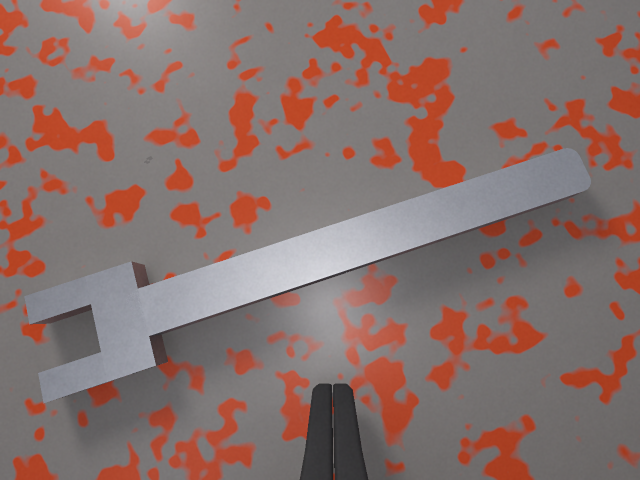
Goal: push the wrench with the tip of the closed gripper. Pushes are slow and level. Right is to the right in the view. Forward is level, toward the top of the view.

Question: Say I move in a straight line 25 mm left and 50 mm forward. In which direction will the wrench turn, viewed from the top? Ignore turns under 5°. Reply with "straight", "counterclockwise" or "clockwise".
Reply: clockwise
